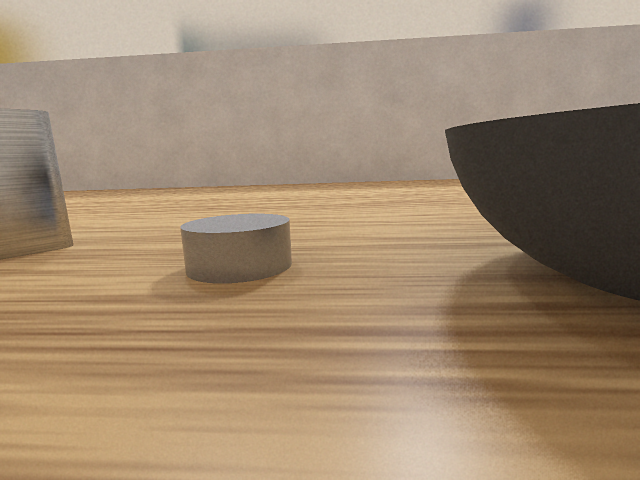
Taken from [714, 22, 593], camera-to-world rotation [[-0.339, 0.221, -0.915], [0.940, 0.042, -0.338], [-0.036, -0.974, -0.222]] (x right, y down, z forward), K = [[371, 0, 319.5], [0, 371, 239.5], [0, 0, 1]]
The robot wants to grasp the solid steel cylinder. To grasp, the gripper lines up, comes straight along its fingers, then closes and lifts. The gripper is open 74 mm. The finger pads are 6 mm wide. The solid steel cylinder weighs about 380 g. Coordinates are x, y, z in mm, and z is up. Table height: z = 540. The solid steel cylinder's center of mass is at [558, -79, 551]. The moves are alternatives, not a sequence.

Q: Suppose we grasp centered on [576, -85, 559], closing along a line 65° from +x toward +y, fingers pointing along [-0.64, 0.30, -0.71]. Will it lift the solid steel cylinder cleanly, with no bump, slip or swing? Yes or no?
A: No

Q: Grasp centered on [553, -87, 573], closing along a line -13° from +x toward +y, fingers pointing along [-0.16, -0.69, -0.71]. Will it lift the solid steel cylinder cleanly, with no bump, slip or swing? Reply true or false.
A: false
